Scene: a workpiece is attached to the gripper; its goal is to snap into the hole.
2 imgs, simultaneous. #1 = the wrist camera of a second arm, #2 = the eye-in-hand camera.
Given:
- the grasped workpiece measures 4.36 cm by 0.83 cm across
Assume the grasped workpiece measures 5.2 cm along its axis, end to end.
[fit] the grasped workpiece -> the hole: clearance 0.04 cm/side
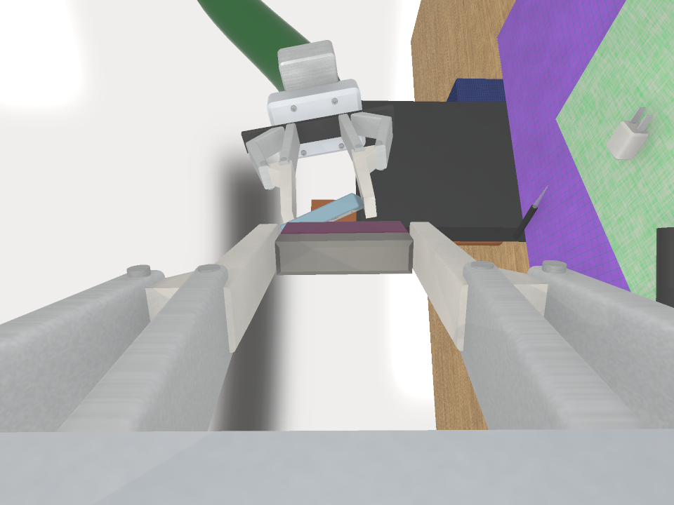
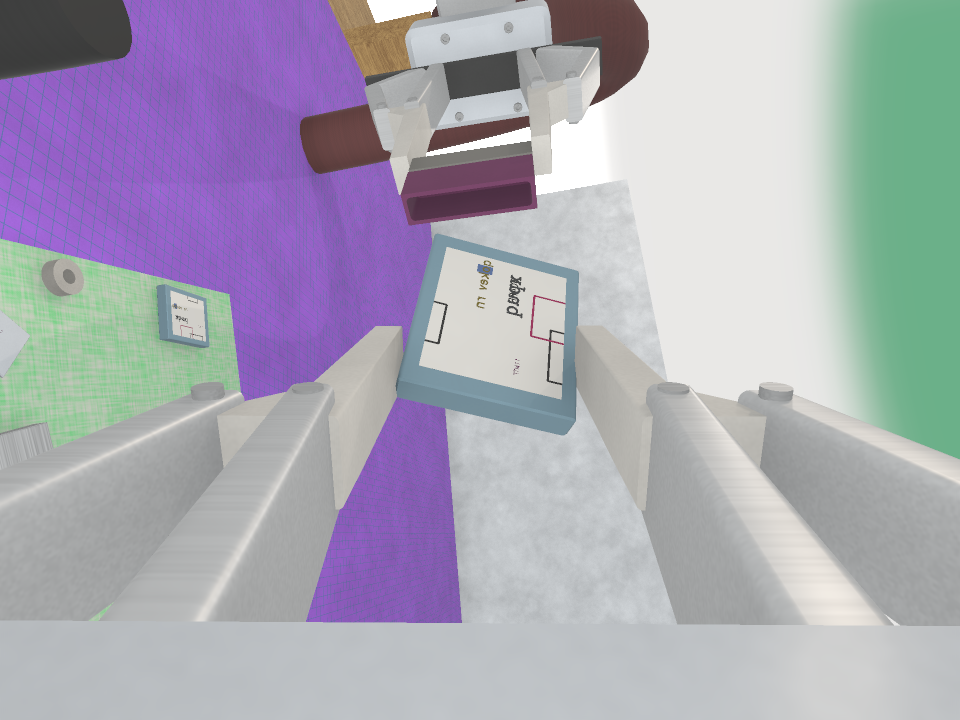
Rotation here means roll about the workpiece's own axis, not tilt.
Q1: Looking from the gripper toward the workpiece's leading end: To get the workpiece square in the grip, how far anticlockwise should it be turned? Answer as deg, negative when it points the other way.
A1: 14.1

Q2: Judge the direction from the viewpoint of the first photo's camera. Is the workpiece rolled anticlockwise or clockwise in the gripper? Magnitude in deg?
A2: anticlockwise, 14.1°
